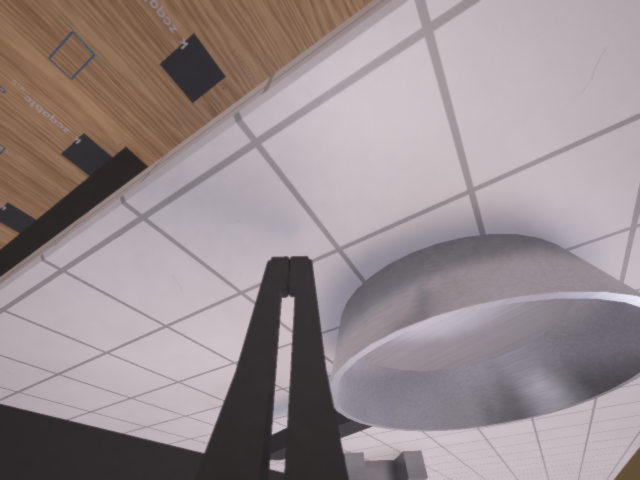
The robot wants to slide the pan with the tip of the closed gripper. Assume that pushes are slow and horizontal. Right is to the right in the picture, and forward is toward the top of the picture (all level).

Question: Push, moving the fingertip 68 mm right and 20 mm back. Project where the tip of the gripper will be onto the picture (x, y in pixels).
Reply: [444, 289]

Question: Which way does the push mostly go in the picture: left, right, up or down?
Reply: right

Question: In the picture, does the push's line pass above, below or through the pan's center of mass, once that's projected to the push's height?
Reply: Above it

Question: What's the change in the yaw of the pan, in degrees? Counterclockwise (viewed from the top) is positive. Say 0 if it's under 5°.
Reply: -18

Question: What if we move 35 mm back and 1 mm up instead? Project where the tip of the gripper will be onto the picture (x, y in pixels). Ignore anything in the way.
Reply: [295, 313]

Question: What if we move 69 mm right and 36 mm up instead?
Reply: [513, 343]

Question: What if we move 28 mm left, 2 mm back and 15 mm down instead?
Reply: [229, 241]
